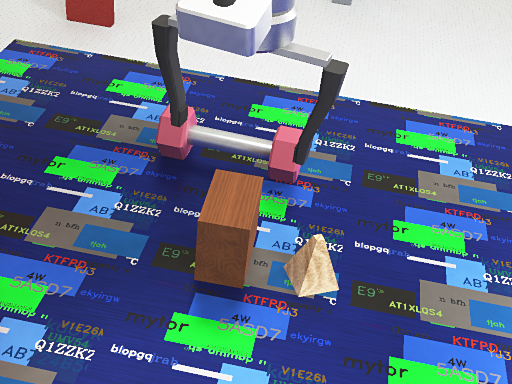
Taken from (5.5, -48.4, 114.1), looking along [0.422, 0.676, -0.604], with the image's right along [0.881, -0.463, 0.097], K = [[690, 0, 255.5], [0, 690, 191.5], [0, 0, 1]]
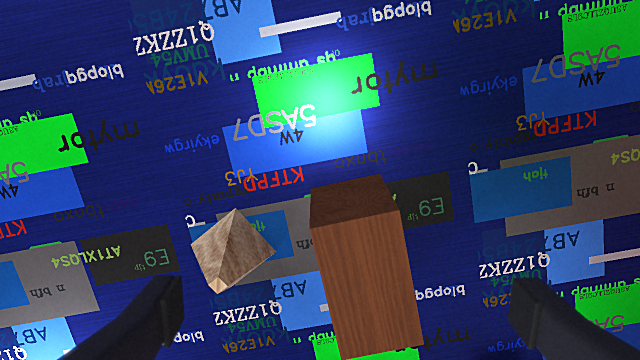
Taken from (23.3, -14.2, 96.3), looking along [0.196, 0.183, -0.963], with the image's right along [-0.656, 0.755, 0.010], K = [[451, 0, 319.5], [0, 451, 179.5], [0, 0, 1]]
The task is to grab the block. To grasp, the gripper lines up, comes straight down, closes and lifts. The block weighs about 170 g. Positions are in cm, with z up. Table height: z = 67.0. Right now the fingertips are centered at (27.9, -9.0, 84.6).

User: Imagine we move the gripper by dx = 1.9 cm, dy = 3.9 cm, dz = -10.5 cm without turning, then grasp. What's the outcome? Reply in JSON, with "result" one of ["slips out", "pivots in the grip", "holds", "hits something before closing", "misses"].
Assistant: {"result": "holds"}
